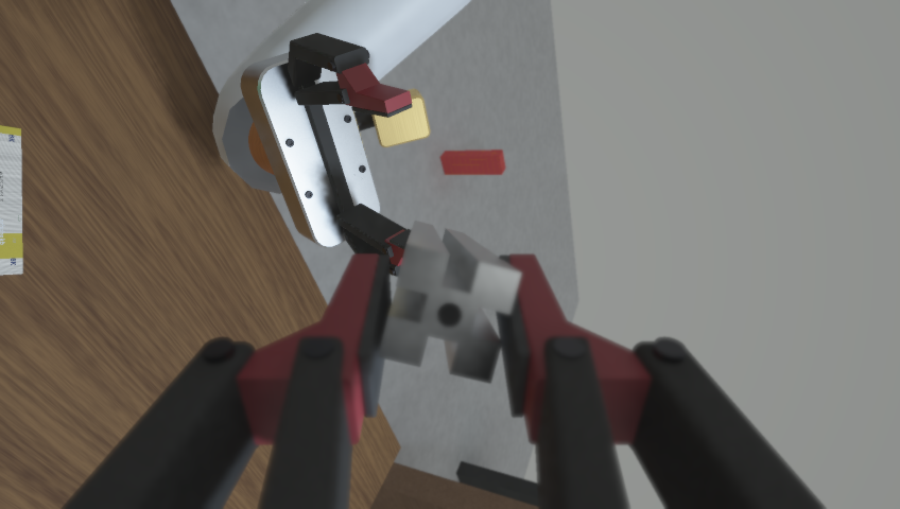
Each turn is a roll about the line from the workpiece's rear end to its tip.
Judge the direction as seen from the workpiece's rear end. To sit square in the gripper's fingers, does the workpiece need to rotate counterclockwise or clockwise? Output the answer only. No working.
counterclockwise

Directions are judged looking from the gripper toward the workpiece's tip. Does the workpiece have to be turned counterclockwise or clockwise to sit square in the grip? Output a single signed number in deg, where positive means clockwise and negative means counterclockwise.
-14
